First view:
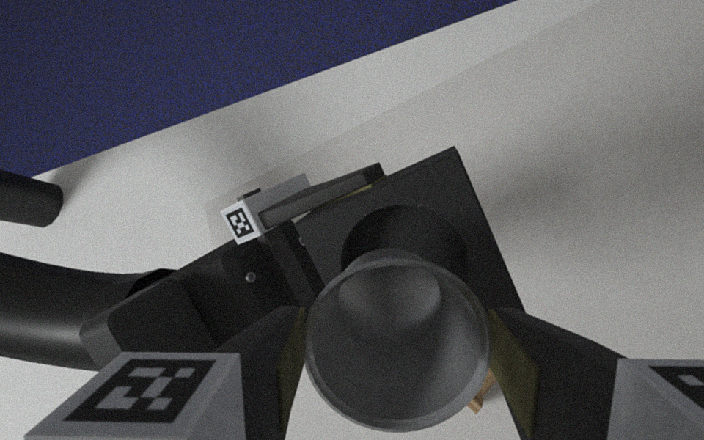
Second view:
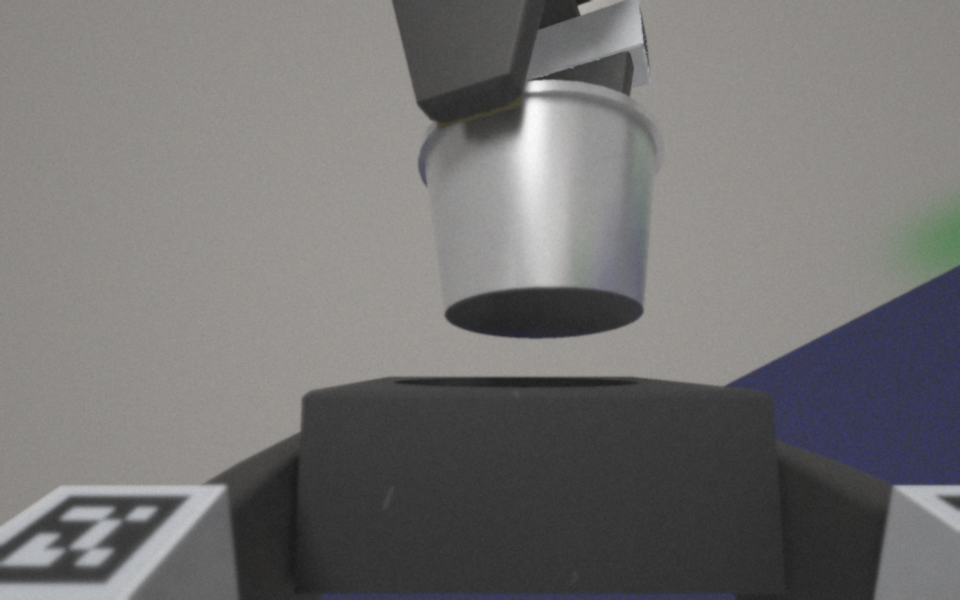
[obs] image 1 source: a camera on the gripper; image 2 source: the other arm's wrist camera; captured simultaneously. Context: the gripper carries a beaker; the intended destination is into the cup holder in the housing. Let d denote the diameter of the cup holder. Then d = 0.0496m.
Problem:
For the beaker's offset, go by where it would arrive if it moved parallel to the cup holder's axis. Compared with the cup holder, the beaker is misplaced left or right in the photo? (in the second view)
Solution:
Right
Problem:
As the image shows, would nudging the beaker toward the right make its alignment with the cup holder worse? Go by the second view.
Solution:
Yes
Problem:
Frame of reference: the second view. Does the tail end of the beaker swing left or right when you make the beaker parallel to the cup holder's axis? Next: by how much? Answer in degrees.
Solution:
0°
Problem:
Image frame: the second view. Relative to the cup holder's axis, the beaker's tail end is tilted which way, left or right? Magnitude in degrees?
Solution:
0°
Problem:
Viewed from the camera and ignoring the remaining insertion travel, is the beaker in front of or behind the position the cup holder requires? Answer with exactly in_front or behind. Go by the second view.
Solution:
in_front
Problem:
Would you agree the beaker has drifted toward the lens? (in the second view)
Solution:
Yes
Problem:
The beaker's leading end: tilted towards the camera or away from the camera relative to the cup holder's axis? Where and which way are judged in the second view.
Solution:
Towards
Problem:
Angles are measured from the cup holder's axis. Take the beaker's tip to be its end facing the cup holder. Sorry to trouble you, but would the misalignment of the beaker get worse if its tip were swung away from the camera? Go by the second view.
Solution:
No
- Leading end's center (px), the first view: [389, 299]
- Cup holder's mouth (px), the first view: [403, 267]
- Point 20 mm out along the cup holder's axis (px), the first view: [398, 289]
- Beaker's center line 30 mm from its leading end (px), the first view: [395, 341]
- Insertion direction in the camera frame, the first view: [0.20, -0.25, 0.95]
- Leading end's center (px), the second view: [542, 317]
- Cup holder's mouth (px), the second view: [514, 381]
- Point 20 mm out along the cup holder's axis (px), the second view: [513, 285]
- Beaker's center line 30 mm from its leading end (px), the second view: [538, 181]
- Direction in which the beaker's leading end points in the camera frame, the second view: [-0.01, 0.96, -0.29]
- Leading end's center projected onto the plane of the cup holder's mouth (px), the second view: [543, 382]
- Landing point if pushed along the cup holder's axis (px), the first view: [392, 284]
